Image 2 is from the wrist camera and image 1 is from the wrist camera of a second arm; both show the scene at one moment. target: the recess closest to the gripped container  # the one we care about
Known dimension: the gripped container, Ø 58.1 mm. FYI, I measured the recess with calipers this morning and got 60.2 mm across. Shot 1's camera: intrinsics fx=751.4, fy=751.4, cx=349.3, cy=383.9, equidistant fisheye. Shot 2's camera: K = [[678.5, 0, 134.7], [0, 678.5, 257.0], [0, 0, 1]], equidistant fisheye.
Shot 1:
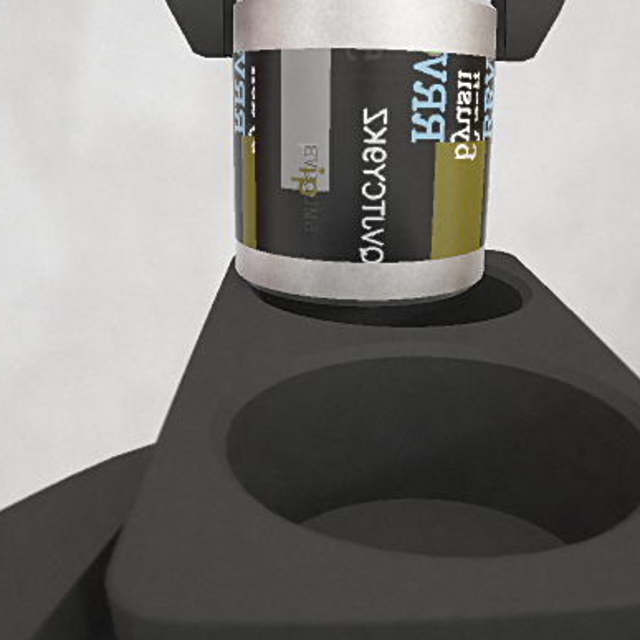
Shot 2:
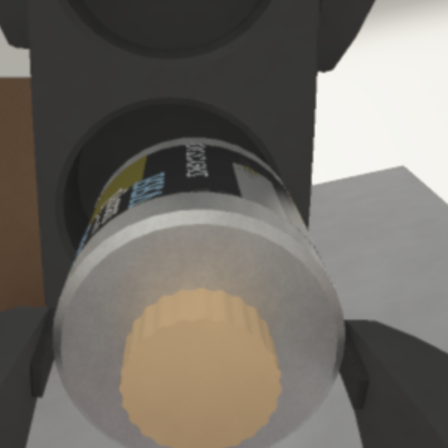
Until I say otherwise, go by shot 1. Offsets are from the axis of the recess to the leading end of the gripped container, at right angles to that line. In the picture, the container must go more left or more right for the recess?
More right
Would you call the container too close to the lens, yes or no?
No
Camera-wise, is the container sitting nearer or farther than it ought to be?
farther
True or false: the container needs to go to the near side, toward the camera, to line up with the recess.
True
